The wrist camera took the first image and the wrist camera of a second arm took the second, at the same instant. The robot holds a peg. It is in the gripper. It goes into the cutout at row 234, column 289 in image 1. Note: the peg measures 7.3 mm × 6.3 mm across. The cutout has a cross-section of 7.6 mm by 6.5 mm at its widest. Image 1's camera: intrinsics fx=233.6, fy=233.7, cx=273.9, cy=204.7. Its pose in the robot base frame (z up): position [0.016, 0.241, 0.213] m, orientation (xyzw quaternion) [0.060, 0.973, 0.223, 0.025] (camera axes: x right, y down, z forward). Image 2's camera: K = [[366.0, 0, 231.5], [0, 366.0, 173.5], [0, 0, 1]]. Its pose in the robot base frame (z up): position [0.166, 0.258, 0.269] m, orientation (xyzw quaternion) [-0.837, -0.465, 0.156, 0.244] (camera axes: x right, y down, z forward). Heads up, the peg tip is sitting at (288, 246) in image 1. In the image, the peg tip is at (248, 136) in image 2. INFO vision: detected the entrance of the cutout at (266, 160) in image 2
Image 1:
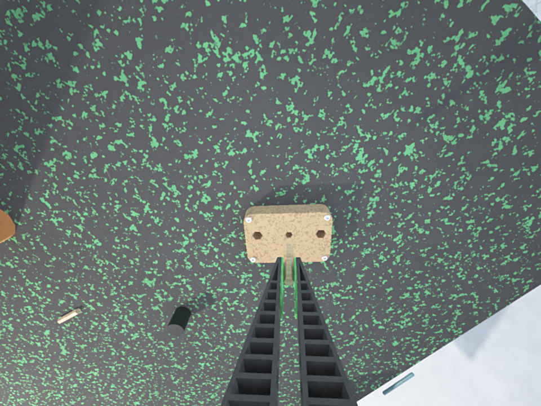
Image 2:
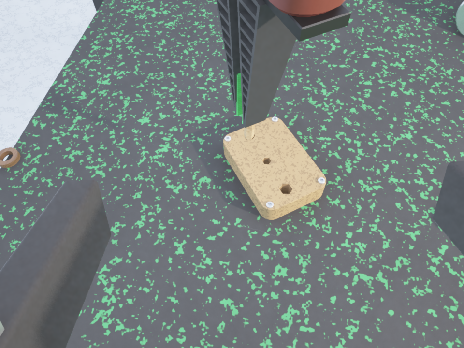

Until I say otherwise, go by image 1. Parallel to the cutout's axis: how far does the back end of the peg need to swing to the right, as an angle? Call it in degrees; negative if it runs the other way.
1.8
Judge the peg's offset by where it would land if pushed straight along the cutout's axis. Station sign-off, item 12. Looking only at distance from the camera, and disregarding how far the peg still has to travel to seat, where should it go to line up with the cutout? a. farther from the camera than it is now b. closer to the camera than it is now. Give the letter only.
a
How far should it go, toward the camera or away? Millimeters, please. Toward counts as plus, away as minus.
-17.9 mm
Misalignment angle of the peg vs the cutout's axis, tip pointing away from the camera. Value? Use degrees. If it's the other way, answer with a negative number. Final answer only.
-0.8
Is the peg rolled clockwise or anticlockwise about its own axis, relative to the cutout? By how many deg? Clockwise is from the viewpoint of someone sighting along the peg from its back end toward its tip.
Can't tell exactly from this view: somewhere between 13.0 degrees clockwise and 19.0 degrees anticlockwise. A closer look or another angle would help.
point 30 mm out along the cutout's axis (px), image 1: (290, 253)
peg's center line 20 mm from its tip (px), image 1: (288, 263)
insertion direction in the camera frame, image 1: [0.02, -0.44, 0.90]
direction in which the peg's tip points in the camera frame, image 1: [0.05, -0.45, 0.89]
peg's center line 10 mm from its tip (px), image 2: (249, 127)
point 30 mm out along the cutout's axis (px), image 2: (268, 138)
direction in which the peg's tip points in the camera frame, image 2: [0.01, 0.54, 0.84]
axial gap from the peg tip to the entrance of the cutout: 44.1 mm
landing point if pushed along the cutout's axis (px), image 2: (248, 170)
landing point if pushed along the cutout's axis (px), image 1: (287, 219)
